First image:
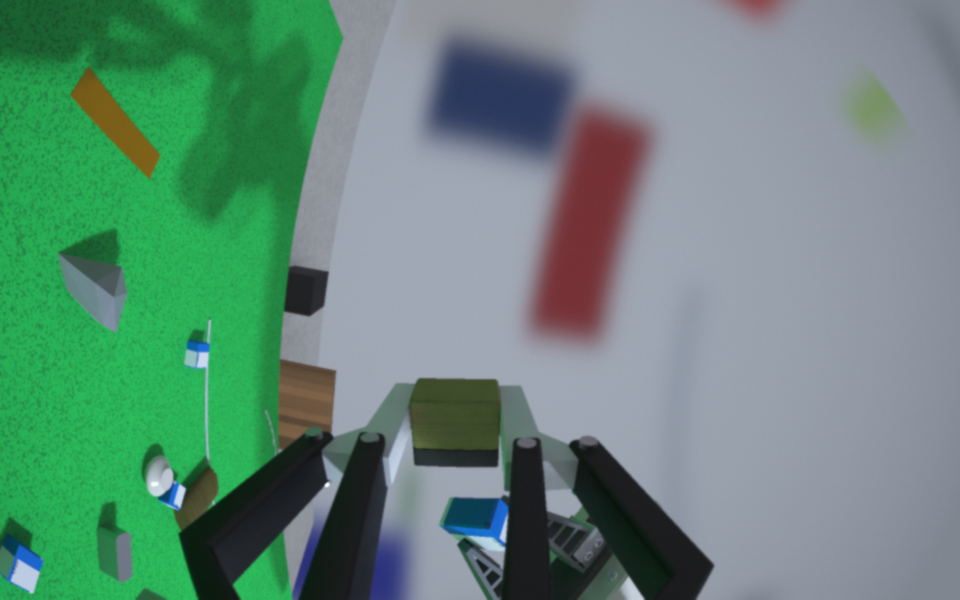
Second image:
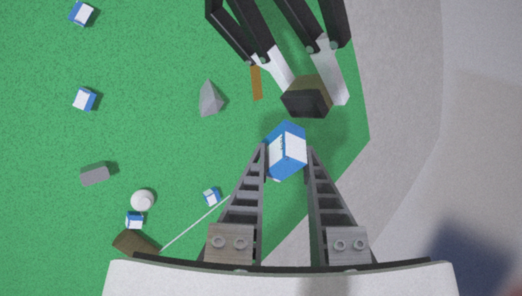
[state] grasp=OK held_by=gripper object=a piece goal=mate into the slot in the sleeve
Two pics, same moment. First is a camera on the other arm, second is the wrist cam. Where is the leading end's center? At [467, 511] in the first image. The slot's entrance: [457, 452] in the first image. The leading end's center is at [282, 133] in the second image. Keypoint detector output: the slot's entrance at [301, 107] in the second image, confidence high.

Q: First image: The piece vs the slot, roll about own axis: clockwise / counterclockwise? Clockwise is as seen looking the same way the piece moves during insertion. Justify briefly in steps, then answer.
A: Across its leading end, its midline runs from [462, 524] to [471, 498]
Matched to the slot, that would run from [467, 523] to [466, 499]
So it's rolled about 23° counterclockwise
So: Counterclockwise
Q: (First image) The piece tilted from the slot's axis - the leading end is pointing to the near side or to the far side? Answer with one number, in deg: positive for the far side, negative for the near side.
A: -13
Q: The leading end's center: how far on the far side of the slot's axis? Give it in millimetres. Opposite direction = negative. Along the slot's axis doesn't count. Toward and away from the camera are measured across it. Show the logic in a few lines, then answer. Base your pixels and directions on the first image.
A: The first image: leading end at [467, 511], slot at [457, 452]
The second image: leading end at [282, 133], slot at [301, 107]
Let g be the gap along the axis, d the offset away from the first image's camera, and s the offset to the right in the first image
s ≈ 3.2 mm
In the first image it looks 22.5 mm out along the axis: 0.82 g - 0.57 d + 0.01 s = 22.5
In the second image it looks 17.8 mm out along the axis: 0.81 g + 0.39 d - 0.44 s = 17.8
Solving: g = 25.2 mm, d = -3.1 mm
So: -3.1
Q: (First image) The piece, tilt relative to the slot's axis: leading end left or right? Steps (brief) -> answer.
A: Leading end at [467, 511]
20 mm back along its center line: [492, 533]
If it were straight, that would be at [467, 546]
The difference has a component of 25.2 px right
At about 2.54 px/mm, that's 25.2 / 2.54 = 9.9 mm
Its back end leans asin(9.9 / 20) = 30° that way, so its leading end points left
So: Left
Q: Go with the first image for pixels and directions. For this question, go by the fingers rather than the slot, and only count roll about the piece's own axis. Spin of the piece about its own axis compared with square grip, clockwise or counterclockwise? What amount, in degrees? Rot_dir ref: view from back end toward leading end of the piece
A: 30° clockwise
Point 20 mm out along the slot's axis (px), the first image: [458, 495]
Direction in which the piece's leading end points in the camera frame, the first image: [-0.48, -0.79, -0.39]
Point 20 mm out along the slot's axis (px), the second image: [284, 130]
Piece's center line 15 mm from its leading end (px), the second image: [282, 156]
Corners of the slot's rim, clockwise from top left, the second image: [281, 98], [313, 97], [322, 117], [291, 116]
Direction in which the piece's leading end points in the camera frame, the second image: [0.04, -0.81, 0.58]
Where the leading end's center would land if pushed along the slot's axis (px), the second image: [303, 103]
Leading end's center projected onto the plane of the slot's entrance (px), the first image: [466, 457]
